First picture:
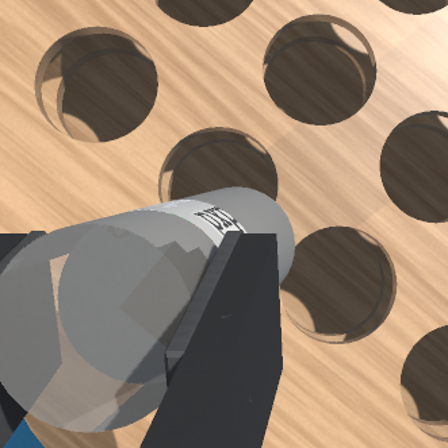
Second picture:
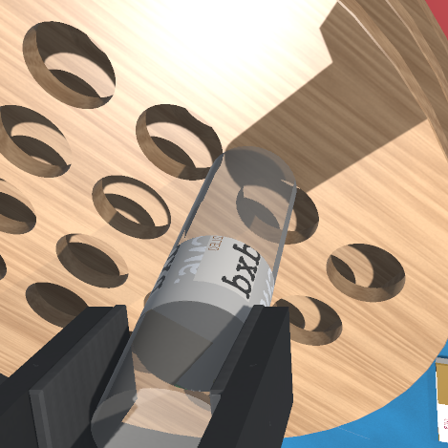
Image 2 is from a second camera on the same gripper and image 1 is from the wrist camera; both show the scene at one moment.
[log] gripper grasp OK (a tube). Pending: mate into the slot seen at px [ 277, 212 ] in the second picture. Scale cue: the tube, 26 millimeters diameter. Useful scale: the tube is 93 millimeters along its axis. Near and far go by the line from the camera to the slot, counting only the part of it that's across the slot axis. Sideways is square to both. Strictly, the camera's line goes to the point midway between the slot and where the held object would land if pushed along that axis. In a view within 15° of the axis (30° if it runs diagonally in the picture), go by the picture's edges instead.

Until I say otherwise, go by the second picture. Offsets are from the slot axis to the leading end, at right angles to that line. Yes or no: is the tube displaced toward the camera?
Yes
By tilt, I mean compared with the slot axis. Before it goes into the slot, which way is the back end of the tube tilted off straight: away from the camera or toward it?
The back end is tilted 11° toward the camera.
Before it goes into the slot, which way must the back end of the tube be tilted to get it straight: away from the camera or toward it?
The back end must be tilted 11° away from the camera.
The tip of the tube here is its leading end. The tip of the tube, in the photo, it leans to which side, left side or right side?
left
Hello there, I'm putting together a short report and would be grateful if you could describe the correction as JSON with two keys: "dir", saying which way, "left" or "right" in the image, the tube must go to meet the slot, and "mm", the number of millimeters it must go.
{"dir": "right", "mm": 10}
